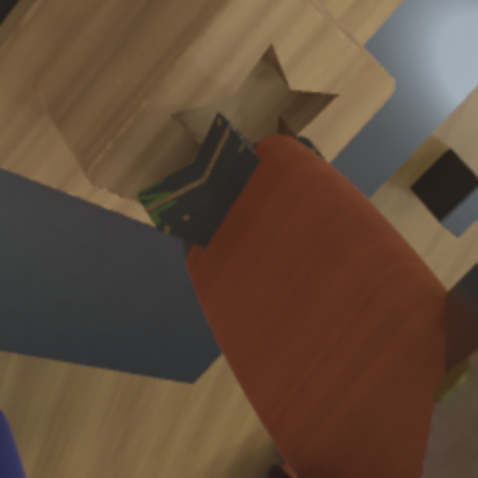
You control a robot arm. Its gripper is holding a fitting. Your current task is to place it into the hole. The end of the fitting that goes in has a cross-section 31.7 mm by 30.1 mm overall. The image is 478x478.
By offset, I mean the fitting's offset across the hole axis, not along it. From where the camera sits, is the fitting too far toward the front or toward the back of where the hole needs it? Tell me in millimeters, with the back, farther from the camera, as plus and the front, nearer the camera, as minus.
+3.4 mm
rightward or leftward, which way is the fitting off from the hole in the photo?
leftward
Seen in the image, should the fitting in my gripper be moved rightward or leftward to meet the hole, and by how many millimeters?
Rightward, 9.8 mm
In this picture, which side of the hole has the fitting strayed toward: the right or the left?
It has strayed toward the left.
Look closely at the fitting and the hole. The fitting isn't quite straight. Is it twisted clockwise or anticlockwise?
anticlockwise
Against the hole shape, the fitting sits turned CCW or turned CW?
CCW
